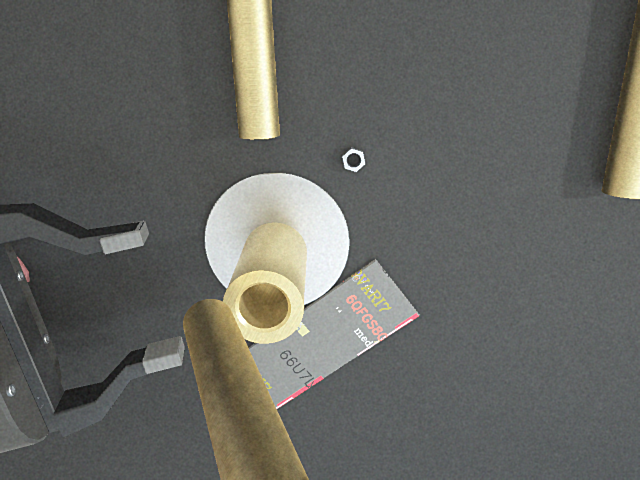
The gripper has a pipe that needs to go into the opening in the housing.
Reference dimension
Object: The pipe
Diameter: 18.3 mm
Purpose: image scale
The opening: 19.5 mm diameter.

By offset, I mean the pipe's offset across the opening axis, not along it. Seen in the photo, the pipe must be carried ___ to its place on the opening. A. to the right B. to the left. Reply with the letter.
A

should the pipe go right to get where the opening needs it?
yes

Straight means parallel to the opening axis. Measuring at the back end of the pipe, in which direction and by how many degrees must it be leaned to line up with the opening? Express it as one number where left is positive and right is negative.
+19°

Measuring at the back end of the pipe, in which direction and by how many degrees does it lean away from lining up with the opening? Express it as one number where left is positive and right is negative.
-19°

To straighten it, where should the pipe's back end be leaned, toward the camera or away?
It should be leaned away from the camera.

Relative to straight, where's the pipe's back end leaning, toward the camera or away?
It's leaning toward the camera.

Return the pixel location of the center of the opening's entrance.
[263, 308]

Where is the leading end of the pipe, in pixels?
[208, 321]

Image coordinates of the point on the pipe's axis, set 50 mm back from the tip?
[235, 399]

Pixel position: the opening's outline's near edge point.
[270, 286]

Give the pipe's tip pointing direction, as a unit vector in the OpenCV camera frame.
[-0.34, -0.30, 0.89]

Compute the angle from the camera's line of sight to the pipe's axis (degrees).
27 deg

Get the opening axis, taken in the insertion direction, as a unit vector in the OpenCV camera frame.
[0.00, -0.33, 0.94]

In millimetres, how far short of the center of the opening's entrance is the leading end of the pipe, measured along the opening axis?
12.6 mm

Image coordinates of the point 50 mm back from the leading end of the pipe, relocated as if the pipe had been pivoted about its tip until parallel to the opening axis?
[172, 408]

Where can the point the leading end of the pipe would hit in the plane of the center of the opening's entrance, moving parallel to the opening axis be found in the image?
[214, 306]
